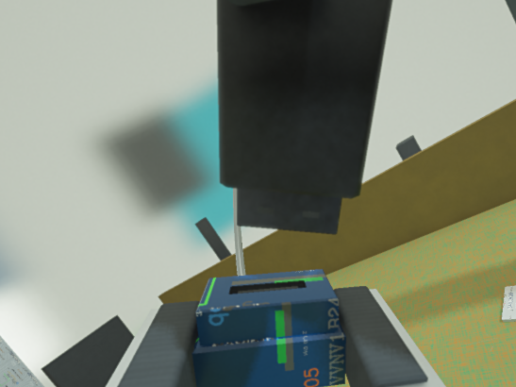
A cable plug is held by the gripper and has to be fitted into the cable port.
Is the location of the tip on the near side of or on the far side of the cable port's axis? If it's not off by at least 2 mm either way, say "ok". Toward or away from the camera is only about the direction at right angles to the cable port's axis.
Near side

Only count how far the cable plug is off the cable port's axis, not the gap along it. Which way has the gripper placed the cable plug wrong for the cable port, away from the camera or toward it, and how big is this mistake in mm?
Toward the camera, 13.4 mm.

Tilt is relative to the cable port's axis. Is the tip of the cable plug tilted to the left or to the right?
The tip is tilted to the left.

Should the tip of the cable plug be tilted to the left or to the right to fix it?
The tip should be tilted to the right.

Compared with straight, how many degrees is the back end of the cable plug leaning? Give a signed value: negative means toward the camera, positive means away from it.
-7.7°

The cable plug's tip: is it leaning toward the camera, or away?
away

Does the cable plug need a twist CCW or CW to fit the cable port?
It needs an 8.6° twist CCW.

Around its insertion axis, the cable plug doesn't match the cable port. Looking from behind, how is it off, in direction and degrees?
Clockwise by 8.6°

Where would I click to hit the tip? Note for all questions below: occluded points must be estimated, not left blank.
[287, 226]

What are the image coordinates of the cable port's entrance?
[268, 287]

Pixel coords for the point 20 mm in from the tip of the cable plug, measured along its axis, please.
[295, 119]

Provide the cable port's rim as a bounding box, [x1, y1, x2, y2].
[228, 280, 306, 294]

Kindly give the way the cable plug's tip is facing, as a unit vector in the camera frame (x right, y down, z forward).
[-0.09, 0.93, 0.37]

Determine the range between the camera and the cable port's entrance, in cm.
7.6 cm

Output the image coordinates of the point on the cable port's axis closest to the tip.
[263, 213]

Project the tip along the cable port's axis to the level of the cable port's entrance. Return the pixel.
[290, 314]
